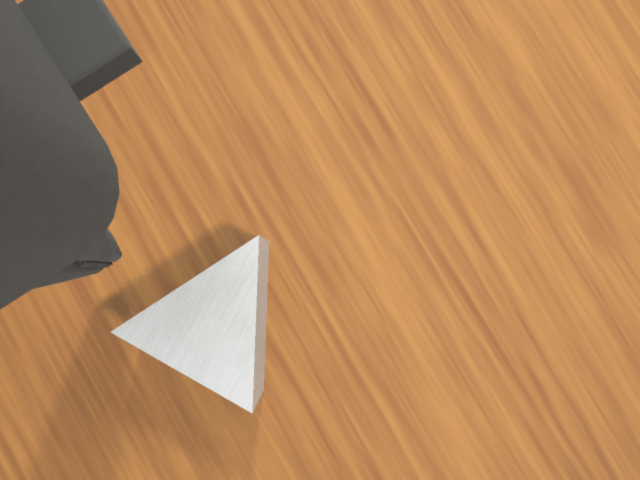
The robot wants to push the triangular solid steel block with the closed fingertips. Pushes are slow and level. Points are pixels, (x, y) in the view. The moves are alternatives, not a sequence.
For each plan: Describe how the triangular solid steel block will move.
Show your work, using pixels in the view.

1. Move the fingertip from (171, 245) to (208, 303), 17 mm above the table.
Center of mass: (217, 321)
Looking along the push, its line passes 1 mm left of the center of mass.
That leaves almost no lever to turn it.
Answer: It slides along with almost no turn.

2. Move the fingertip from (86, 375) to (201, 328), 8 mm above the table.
Center of mass: (217, 321)
The line of the push goes through the center of mass.
The fingertip meets that side 38° from head-on, so it slides along it, and the force ends up left of the center of mass.
That turns it clockwise.
Answer: It slides, and turns clockwise by about 25° (seen from above).
